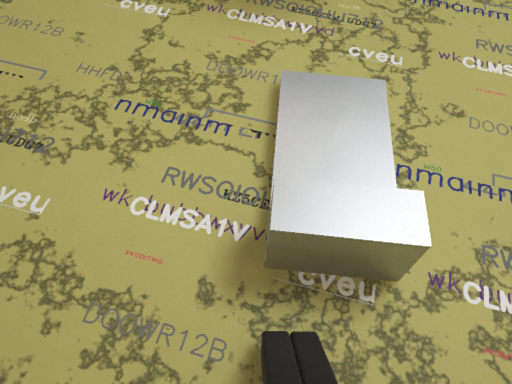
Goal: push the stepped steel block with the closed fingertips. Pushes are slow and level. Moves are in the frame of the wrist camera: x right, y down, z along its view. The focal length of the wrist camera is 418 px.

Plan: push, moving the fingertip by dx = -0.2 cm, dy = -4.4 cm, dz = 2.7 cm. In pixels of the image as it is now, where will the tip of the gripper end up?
(279, 225)

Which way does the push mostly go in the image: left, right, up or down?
up

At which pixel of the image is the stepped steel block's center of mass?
(335, 182)

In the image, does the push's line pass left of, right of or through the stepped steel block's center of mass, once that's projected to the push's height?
Left of it

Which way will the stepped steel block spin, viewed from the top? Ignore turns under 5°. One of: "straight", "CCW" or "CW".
CW

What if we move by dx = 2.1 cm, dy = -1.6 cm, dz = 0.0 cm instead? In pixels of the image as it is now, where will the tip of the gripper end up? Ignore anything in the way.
(344, 304)

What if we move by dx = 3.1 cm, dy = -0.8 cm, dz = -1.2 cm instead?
(381, 334)

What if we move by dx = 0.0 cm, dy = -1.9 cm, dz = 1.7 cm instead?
(285, 287)

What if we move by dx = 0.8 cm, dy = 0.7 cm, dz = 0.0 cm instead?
(310, 364)

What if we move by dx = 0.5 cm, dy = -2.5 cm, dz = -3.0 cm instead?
(314, 302)
